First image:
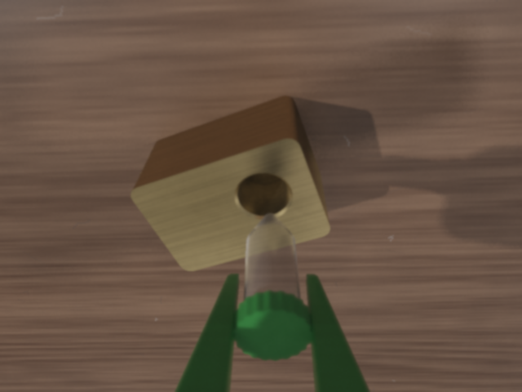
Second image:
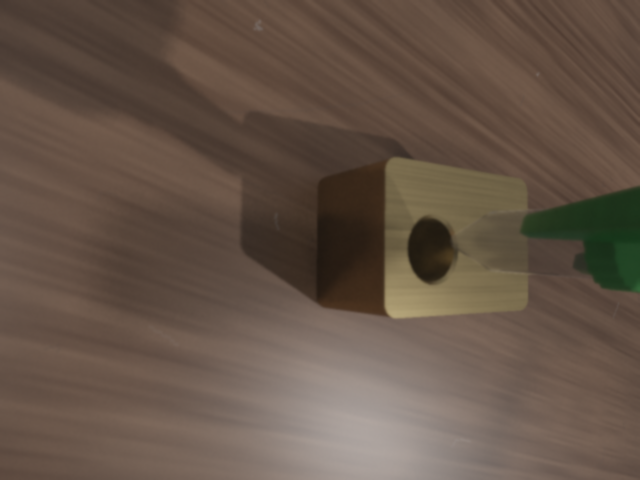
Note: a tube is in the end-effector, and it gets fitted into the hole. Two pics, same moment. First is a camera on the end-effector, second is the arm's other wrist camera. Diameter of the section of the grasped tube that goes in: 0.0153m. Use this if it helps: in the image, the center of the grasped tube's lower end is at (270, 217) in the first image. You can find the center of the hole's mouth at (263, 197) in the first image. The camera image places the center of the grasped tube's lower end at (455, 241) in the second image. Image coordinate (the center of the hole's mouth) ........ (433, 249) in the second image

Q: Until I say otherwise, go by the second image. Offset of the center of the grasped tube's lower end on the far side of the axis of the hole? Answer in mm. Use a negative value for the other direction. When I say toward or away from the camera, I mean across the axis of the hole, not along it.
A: -1.7
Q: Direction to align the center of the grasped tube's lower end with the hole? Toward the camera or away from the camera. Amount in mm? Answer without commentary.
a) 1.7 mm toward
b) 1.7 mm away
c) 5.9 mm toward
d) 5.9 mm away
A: b
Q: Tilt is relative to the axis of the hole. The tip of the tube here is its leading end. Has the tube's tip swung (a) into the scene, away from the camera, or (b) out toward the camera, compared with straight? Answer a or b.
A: a
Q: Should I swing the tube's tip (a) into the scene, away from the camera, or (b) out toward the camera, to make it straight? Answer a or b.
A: b
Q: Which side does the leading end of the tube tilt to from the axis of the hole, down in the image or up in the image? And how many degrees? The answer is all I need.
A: Up, 3 deg
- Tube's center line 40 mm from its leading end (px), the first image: (272, 308)
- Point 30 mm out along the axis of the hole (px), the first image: (261, 256)
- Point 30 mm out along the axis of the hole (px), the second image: (522, 246)
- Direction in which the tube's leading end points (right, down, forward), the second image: [-0.51, -0.02, 0.86]
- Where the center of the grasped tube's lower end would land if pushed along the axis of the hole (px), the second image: (429, 242)
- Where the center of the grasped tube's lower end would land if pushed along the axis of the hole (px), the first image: (270, 200)
